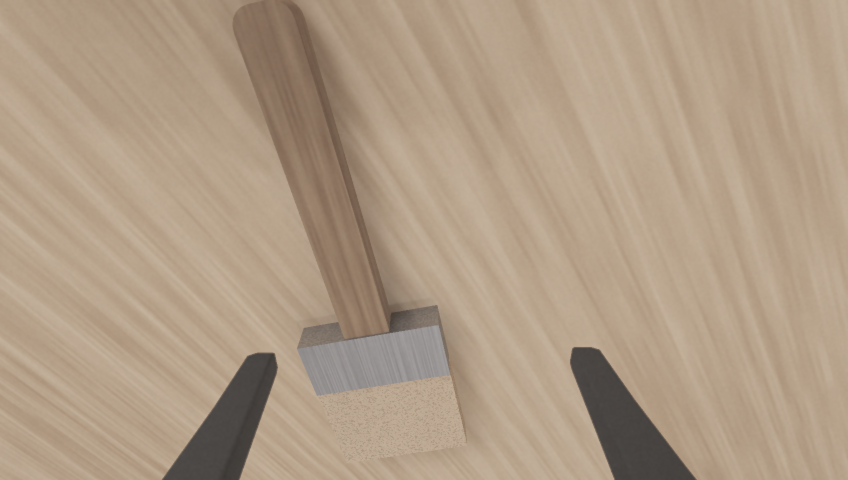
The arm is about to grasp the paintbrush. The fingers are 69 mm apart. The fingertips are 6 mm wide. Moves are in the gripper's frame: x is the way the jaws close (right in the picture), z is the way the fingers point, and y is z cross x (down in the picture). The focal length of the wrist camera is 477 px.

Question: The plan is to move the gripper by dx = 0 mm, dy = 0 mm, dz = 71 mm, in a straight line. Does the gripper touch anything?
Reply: Yes.

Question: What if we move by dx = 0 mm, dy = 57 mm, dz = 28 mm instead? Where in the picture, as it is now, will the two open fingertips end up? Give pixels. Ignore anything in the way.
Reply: (324, 431) and (525, 427)

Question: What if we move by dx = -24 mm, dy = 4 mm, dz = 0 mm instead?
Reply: (178, 375) and (468, 370)

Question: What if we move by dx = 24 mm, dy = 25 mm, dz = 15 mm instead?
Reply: (388, 388) and (627, 384)

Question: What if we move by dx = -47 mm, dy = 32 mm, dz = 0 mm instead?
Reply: (118, 455) and (378, 450)
